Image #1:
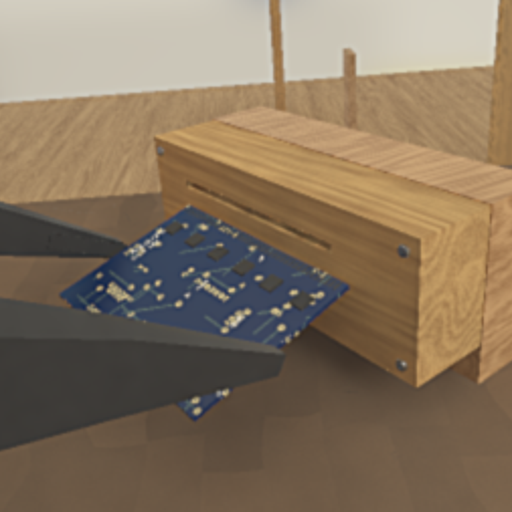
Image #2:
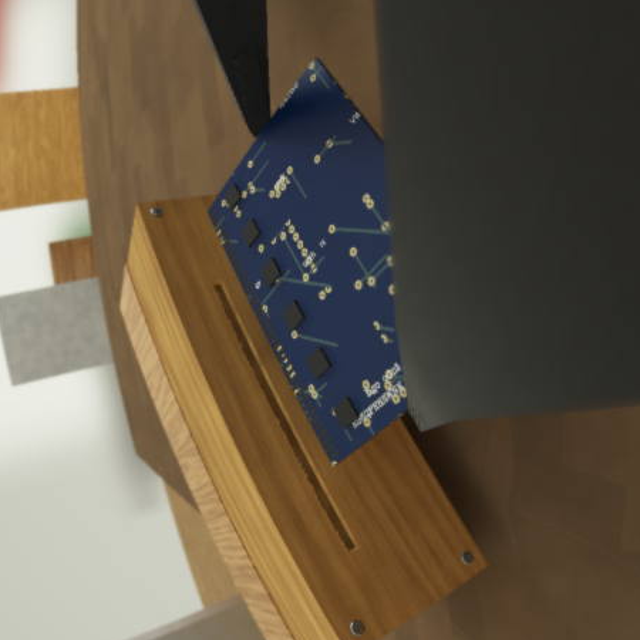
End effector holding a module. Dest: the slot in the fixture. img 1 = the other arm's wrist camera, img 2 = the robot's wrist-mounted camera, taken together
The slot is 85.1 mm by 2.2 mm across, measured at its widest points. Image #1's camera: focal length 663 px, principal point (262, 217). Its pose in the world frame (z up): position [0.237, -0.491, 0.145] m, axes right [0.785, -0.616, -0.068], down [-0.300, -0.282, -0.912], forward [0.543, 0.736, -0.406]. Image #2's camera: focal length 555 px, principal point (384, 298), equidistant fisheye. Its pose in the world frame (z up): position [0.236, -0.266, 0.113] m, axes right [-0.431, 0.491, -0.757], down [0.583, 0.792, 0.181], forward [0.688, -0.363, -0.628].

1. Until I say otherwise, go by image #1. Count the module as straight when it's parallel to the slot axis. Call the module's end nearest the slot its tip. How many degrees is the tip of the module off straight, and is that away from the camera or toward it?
8°, toward the camera
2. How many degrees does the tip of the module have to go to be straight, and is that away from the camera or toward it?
8°, away from the camera
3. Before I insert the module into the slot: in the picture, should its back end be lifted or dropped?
Lifted
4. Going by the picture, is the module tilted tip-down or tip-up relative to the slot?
tip-up
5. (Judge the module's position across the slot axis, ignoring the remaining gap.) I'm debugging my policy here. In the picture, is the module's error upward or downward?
Downward
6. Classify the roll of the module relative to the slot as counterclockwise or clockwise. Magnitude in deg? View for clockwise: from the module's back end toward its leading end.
clockwise, 1°
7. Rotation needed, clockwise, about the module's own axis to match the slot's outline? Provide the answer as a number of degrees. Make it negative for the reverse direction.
-1
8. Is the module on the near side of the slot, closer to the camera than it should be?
Yes
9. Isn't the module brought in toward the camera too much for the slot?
Yes
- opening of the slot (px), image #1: (249, 211)
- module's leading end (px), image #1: (259, 240)
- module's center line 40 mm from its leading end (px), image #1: (164, 312)
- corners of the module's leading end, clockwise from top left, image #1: (192, 205), (344, 281), (345, 285), (194, 209)
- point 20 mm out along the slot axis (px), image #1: (203, 228)
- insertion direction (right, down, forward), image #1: [0.78, -0.30, 0.54]
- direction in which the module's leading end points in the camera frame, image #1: [0.73, -0.54, 0.41]
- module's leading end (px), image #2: (262, 325)
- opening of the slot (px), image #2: (277, 406)
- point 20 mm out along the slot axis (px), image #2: (300, 371)
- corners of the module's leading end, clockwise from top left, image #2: (208, 216), (213, 217), (333, 458), (328, 459)
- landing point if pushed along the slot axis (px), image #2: (252, 346)
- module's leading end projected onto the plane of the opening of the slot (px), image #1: (283, 230)
